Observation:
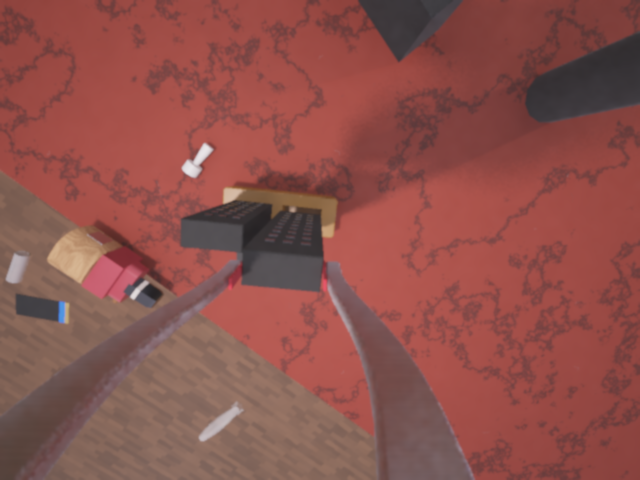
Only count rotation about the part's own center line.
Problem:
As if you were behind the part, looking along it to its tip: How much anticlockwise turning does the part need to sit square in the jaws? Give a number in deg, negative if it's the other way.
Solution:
5
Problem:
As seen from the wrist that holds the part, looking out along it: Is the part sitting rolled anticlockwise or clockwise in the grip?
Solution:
Clockwise
